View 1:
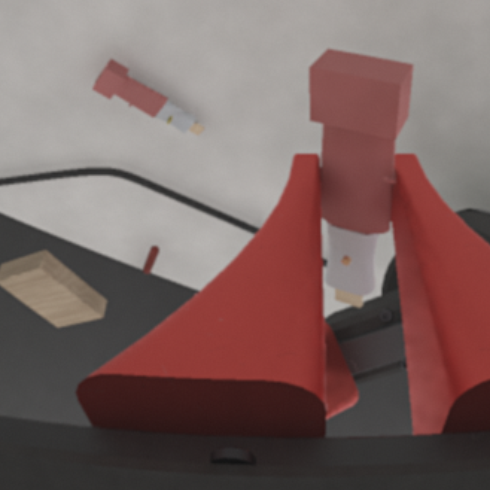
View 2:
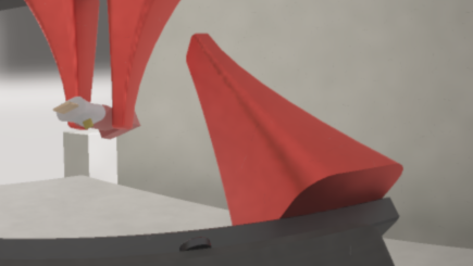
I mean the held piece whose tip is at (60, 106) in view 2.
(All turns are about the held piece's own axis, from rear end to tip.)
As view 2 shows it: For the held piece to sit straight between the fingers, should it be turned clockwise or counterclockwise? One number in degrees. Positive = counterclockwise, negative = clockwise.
-23
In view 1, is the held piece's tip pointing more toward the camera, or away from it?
away
